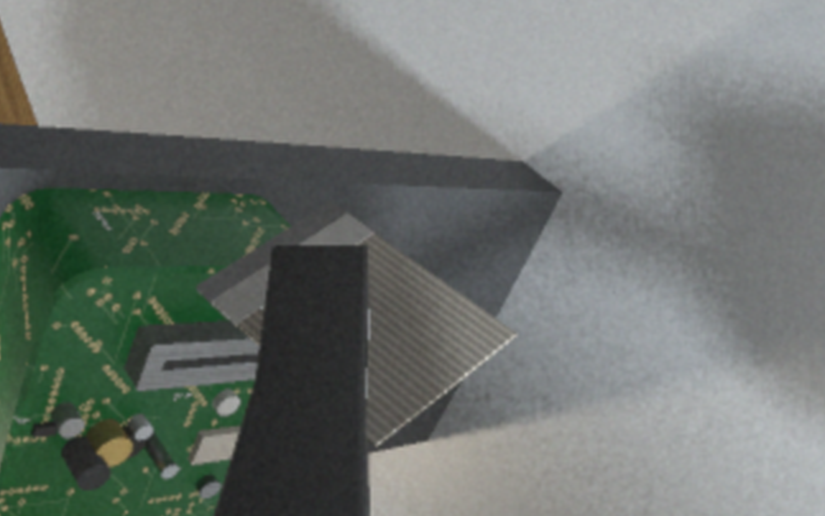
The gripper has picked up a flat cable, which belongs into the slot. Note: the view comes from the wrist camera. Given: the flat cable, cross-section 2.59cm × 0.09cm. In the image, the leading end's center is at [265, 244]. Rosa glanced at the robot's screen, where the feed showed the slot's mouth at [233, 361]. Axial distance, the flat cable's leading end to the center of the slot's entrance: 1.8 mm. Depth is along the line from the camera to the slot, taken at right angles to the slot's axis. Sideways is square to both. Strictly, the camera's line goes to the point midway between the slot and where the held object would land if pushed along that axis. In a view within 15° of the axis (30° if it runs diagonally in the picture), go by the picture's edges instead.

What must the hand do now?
Tilt the flat cable's back end 8° to the left, pivoting on its leading end. Roll it 31° clockwise, as seen from its back end. Shift the flat cable 16 mm to the left and 20 mm away from the viewer. Then push it straight in.
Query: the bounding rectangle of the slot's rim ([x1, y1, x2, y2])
[162, 350, 298, 372]
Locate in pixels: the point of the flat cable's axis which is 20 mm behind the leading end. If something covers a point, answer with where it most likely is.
[353, 314]
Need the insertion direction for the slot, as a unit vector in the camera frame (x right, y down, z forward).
[-0.55, -0.52, 0.66]
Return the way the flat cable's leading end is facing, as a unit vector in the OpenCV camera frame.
[-0.65, -0.44, 0.62]
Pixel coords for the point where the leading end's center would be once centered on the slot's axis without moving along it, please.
[238, 368]
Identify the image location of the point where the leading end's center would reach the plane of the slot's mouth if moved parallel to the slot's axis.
[259, 237]
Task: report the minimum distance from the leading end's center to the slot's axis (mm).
25
